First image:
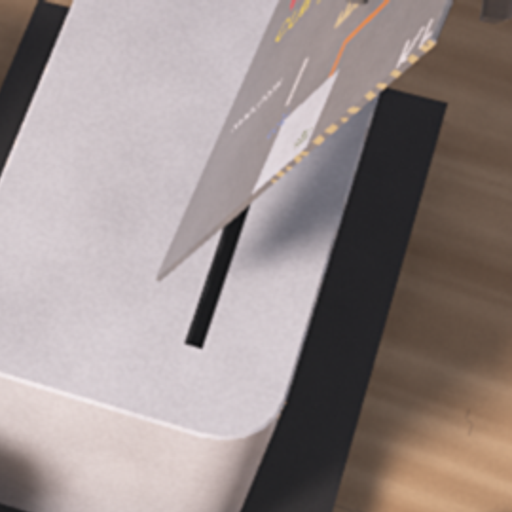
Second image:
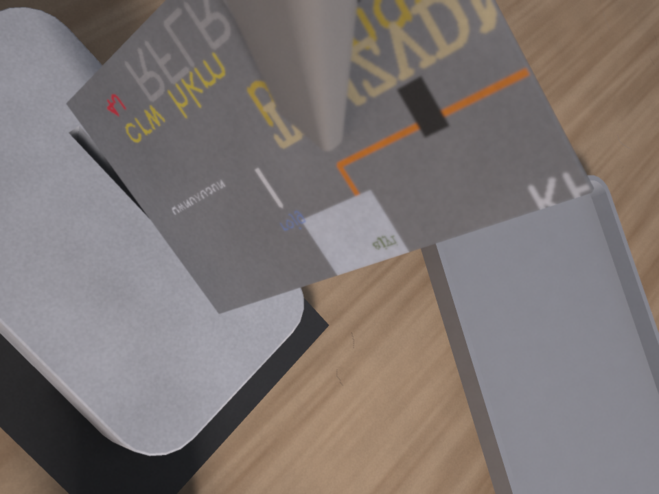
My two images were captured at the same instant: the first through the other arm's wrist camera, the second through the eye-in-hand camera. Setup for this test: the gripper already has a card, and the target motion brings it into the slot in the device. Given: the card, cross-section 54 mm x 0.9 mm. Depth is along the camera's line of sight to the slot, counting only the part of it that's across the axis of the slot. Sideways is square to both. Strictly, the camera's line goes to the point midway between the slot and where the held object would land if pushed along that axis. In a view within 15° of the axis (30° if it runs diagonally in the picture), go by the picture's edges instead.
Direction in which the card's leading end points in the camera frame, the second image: [-0.68, 0.26, 0.68]
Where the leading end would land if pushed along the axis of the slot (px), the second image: [136, 232]
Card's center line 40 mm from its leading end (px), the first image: [330, 28]
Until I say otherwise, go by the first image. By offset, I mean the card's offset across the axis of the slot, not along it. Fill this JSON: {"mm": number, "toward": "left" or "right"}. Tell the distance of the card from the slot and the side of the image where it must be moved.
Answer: {"mm": 6, "toward": "right"}
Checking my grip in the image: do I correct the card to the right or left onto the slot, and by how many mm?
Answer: Right, 6 mm
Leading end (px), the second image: [147, 212]
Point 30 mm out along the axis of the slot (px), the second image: [182, 177]
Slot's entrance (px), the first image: [237, 213]
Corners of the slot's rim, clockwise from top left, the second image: [68, 132], [79, 125], [240, 298], [232, 306]
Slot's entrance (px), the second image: [156, 217]
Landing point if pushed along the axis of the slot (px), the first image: [203, 202]
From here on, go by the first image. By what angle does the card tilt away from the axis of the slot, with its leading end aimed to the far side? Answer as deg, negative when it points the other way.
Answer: 12
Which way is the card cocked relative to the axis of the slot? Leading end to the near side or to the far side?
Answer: Far side
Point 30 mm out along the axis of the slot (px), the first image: [272, 97]
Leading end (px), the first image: [219, 139]
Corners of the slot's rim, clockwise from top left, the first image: [270, 88], [288, 92], [202, 349], [183, 344]
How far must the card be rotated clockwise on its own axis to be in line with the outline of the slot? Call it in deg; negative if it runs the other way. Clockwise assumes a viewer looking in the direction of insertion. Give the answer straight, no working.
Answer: -3
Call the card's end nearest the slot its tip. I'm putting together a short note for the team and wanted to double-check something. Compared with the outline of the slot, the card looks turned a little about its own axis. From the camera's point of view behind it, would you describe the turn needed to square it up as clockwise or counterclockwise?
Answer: Counterclockwise
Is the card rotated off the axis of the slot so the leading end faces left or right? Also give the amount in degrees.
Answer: Left, 16°
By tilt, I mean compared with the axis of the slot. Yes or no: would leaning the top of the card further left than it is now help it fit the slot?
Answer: yes
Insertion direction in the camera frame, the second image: [-0.41, 0.23, 0.88]
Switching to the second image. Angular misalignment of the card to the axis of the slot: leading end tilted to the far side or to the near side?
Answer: Near side
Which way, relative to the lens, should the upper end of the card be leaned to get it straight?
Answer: Toward the lens
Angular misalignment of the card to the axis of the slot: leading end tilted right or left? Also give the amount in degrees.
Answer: Left, 15°
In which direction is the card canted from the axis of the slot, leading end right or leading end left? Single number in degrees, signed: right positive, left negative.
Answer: -15
